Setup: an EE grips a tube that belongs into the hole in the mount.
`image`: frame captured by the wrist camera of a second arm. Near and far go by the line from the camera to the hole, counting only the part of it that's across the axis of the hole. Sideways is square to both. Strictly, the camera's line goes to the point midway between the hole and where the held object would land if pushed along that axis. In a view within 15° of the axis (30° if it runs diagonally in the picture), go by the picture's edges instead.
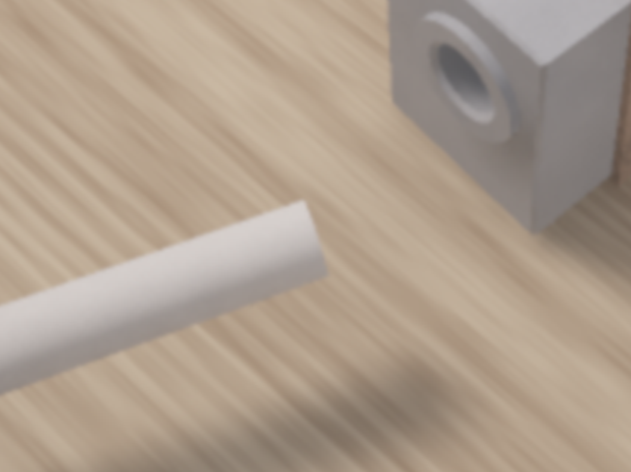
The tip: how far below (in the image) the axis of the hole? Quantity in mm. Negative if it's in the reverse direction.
7.6
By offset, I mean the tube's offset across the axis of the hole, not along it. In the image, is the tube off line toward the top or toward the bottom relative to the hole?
Toward the bottom
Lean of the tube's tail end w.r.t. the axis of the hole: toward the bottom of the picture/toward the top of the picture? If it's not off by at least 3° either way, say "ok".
up
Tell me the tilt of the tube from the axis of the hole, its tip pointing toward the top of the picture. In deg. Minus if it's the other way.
-17
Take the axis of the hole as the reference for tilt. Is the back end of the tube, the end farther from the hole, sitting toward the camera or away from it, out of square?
Away from it
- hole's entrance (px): (460, 82)
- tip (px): (315, 238)
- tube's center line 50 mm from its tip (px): (38, 337)
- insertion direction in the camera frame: [0.69, -0.51, 0.51]
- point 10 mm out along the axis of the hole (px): (421, 110)
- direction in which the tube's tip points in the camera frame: [0.91, -0.30, 0.30]
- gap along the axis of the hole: 41.0 mm
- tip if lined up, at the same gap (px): (291, 204)
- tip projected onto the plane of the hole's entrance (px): (483, 113)
